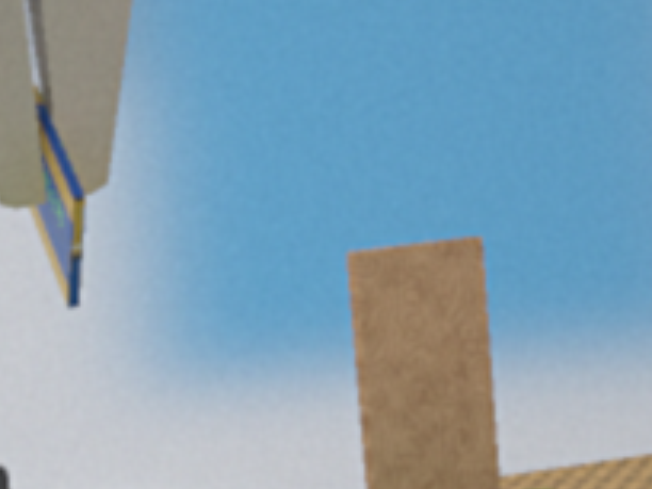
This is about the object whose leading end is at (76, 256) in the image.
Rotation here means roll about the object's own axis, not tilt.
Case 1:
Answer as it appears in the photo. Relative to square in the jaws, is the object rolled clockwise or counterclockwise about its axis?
Clockwise
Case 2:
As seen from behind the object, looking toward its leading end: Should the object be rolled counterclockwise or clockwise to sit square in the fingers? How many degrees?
3.6° clockwise
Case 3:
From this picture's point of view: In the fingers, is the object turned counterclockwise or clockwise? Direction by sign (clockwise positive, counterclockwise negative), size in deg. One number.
3.6
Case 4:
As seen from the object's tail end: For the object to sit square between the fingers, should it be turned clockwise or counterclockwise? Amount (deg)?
3.6° clockwise
